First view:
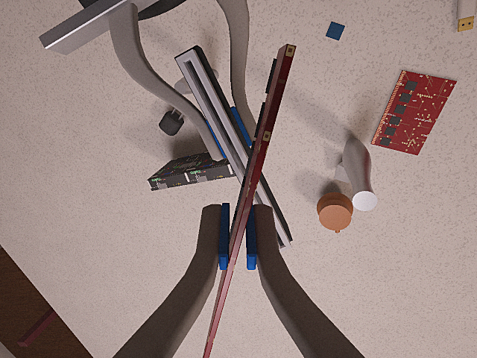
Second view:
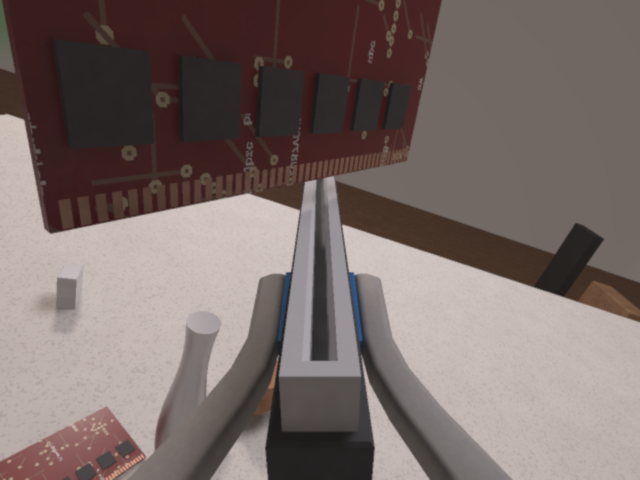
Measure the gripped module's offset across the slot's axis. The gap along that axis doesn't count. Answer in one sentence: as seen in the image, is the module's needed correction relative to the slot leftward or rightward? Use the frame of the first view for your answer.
Its needed correction is leftward.
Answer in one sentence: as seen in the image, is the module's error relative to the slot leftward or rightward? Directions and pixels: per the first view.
Its error is rightward.
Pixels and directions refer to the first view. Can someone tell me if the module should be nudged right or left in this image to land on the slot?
It should be nudged left.
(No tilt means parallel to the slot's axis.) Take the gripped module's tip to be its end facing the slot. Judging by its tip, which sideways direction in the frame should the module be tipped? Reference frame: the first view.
Left
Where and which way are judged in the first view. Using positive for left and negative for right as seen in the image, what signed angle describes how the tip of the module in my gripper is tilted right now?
-6.7°
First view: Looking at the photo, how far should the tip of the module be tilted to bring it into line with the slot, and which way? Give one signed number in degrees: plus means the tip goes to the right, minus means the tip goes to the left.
-6.7°
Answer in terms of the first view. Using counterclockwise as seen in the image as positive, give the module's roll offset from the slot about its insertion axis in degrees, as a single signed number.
-38.9
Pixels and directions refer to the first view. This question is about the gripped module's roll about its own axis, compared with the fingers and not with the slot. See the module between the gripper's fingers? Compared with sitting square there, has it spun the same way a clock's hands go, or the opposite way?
It has spun the same way as a clock's hands, by 12.7°.
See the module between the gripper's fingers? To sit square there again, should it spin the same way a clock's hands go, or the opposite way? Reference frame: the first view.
It should spin the opposite way to a clock's hands, by 12.7°.
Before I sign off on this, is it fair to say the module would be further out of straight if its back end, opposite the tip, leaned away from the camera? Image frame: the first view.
Yes
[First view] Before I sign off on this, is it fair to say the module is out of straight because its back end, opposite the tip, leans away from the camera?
Yes
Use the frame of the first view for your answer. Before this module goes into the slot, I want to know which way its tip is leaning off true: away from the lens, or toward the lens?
Toward the lens
